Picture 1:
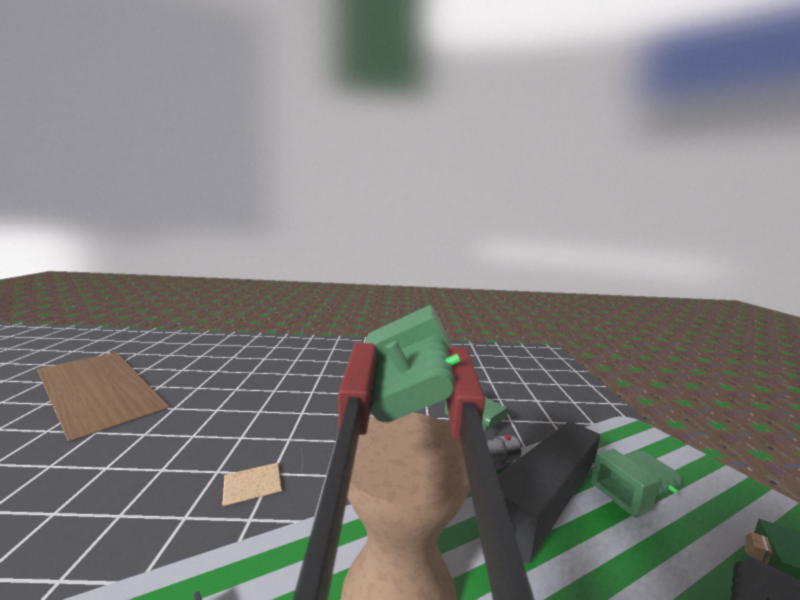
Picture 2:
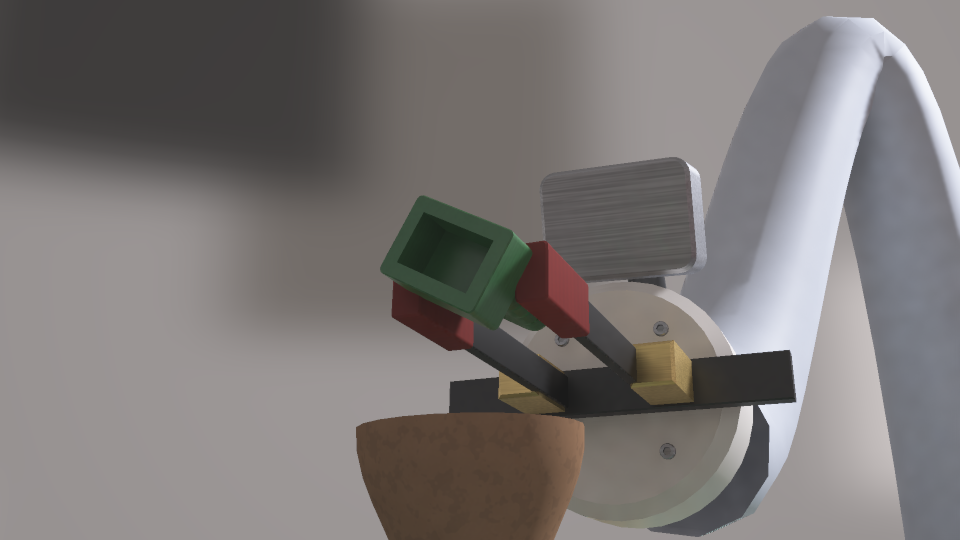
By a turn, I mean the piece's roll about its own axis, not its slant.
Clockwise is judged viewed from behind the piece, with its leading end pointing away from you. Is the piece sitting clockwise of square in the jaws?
no
